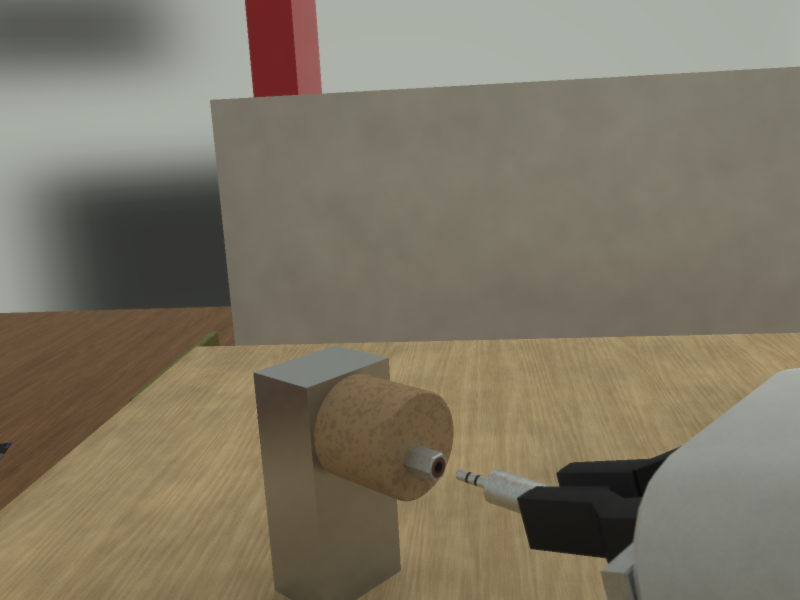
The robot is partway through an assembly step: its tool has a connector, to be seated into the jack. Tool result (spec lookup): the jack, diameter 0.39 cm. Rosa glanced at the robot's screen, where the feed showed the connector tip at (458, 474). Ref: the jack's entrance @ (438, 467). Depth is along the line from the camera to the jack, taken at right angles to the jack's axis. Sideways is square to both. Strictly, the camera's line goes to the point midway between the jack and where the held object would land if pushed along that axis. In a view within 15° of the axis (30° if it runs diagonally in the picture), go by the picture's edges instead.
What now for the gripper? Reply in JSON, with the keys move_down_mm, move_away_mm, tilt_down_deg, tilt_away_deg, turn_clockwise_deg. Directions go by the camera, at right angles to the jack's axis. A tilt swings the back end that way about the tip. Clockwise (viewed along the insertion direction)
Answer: {"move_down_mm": 0.1, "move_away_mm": 0.2, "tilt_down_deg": 0, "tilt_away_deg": 0, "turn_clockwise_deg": 0}
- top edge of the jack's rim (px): (440, 461)
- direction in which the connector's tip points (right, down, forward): [-0.73, -0.12, 0.67]
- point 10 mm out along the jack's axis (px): (462, 475)
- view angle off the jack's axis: 53°
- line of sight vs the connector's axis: 55°
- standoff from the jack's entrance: 8 mm
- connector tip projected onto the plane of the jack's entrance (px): (438, 467)
